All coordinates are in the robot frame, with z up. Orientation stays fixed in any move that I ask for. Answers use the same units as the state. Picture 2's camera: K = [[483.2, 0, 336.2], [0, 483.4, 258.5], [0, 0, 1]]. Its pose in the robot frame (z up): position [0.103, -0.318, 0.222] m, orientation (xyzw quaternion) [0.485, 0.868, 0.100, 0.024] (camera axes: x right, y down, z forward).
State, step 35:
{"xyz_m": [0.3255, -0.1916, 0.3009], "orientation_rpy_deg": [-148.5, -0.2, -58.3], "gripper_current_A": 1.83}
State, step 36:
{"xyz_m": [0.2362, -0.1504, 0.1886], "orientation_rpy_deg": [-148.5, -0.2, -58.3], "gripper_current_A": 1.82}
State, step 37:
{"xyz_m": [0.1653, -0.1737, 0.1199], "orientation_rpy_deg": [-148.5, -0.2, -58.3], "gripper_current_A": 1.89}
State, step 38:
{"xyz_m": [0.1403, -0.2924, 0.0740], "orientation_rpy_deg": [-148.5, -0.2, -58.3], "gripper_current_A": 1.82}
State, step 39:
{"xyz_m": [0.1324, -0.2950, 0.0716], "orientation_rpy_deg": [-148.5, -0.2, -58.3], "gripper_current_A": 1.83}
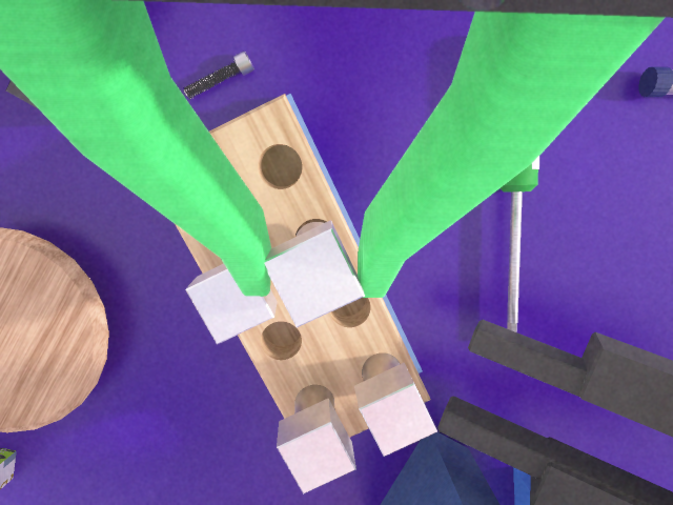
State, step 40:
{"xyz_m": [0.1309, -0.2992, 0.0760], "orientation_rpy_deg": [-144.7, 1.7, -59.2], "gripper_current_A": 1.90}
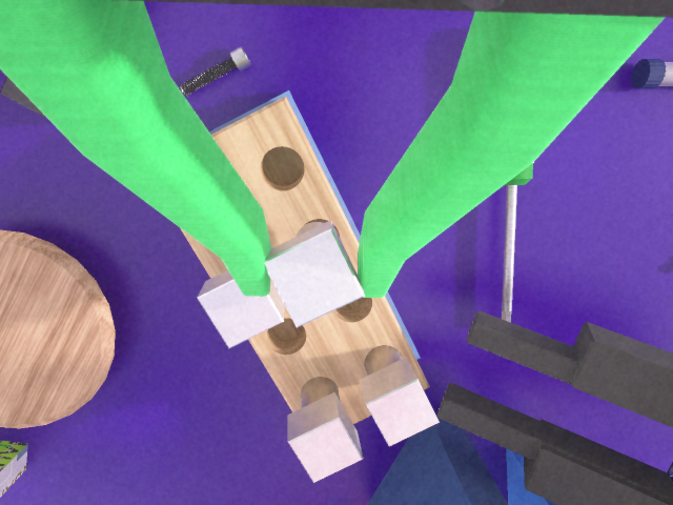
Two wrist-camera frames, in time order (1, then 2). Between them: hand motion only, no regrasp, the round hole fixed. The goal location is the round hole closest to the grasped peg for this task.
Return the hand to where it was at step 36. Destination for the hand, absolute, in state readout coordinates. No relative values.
[0.2362, -0.1504, 0.1886]
